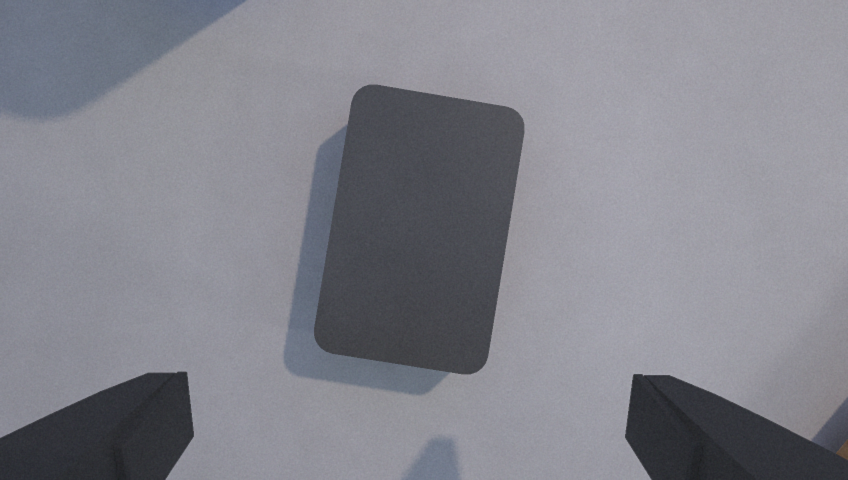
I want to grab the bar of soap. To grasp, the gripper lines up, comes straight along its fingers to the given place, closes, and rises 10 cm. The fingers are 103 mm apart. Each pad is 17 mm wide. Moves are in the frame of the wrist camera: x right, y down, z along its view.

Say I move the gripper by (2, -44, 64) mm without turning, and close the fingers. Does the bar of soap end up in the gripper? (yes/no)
yes

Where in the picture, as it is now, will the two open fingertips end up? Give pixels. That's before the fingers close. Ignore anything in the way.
(275, 225) and (563, 228)

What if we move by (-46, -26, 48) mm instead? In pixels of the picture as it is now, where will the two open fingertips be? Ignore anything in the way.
(115, 276) and (431, 279)
